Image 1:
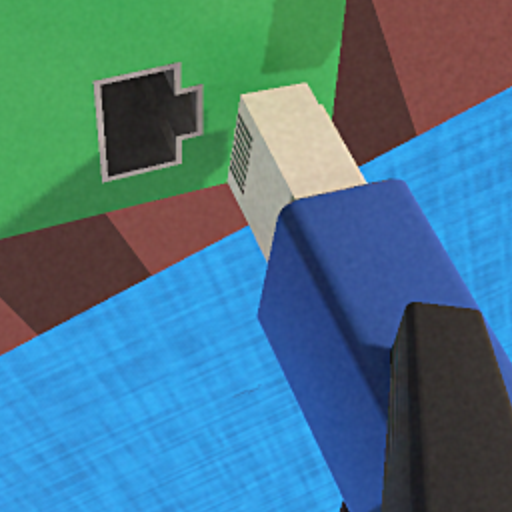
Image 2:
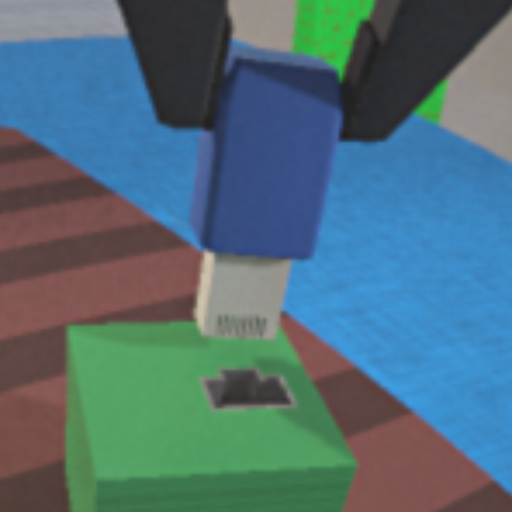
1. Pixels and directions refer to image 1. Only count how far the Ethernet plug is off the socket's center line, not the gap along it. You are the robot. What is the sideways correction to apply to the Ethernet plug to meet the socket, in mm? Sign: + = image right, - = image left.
-10.4 mm
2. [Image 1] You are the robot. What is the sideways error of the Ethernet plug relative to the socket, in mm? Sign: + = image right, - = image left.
+10.4 mm
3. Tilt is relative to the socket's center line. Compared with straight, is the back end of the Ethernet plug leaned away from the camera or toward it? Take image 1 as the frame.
Away from the camera
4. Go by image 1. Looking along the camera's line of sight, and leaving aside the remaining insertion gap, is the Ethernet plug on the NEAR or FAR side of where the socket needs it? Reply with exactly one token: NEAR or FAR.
FAR
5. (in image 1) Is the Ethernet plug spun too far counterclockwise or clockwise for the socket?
Clockwise
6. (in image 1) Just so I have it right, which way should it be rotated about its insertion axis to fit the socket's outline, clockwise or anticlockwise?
Anticlockwise
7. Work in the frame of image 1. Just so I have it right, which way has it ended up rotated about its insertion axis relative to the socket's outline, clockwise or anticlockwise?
Clockwise
